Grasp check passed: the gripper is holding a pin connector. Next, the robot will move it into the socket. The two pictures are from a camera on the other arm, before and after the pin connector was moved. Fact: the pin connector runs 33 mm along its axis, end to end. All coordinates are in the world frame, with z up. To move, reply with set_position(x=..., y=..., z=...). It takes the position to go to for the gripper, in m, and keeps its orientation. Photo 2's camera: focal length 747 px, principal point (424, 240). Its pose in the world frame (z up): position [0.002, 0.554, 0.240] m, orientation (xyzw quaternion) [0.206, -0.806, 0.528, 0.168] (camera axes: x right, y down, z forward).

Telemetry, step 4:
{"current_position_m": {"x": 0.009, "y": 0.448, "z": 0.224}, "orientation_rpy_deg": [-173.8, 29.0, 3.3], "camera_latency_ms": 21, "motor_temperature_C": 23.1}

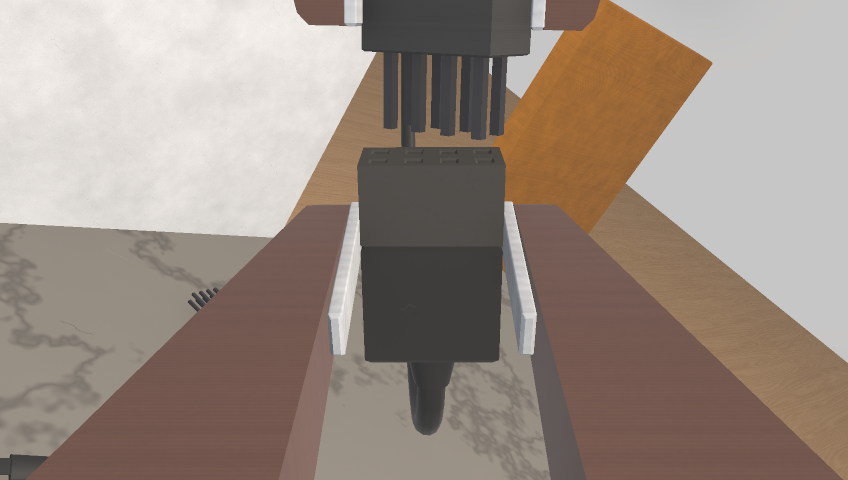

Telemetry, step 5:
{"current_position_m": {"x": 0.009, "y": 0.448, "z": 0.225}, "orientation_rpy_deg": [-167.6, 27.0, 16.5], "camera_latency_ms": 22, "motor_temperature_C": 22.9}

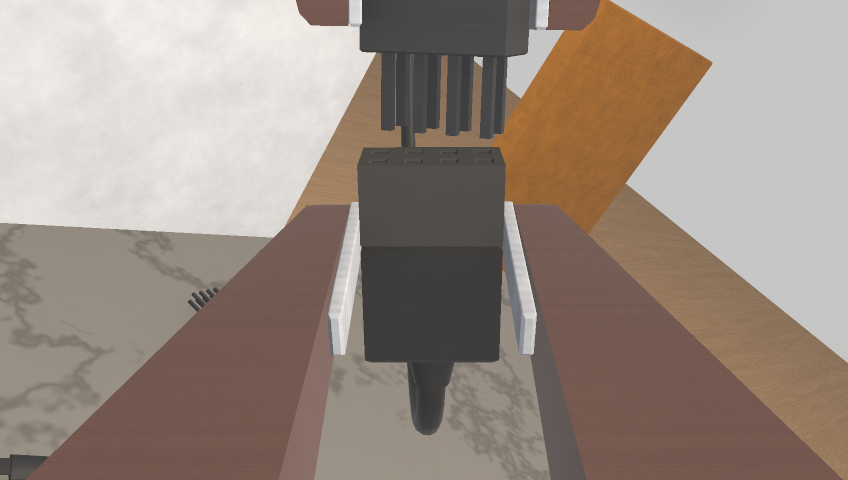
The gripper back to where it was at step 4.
set_position(x=0.009, y=0.448, z=0.224)

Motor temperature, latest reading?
22.9 C
